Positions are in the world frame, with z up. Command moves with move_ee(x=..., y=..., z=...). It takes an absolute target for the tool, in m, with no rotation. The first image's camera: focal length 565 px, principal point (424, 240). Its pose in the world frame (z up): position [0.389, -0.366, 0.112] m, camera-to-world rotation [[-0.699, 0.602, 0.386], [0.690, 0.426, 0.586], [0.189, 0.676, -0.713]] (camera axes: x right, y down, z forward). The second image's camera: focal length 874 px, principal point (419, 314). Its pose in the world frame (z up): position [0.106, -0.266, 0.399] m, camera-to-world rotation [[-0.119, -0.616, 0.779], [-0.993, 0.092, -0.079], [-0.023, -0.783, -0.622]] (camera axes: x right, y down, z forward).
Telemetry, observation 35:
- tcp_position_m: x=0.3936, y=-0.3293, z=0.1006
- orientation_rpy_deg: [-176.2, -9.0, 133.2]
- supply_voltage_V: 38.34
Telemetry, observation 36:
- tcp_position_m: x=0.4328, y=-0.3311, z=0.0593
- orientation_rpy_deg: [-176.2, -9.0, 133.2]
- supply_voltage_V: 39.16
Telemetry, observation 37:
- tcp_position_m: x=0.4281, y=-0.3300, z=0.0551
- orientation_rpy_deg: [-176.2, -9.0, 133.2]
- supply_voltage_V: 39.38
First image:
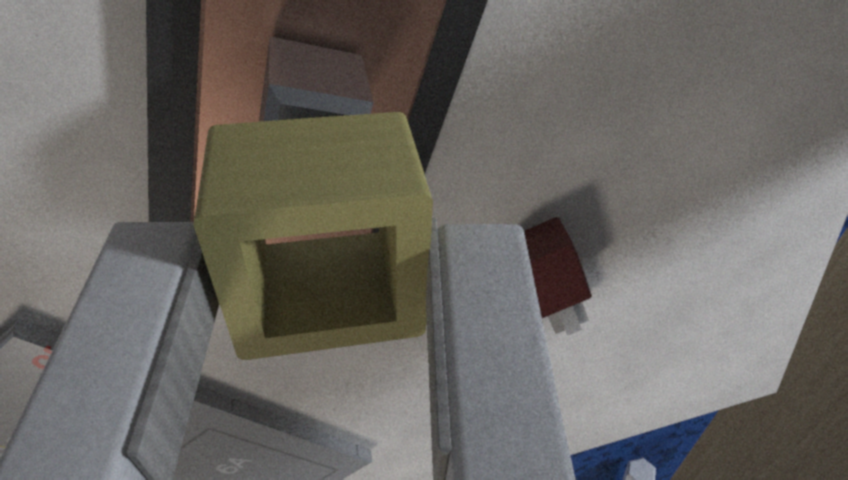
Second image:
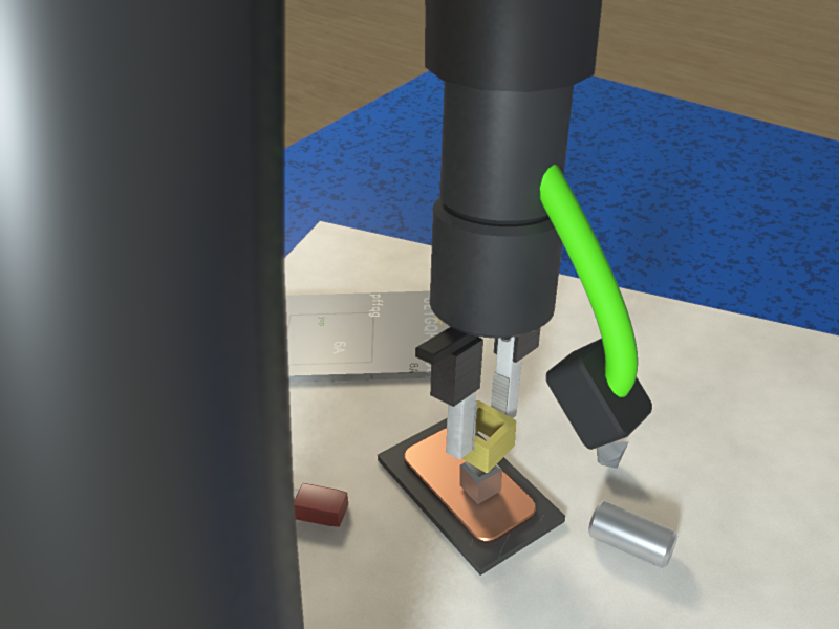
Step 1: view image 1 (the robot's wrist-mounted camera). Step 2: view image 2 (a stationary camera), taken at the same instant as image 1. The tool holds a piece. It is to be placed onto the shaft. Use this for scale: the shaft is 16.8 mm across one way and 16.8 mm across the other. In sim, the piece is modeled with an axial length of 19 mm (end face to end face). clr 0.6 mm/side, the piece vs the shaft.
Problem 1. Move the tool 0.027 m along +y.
move_ee(x=0.4281, y=-0.3030, z=0.0551)

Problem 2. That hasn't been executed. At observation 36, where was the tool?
x=0.4328, y=-0.3311, z=0.0593
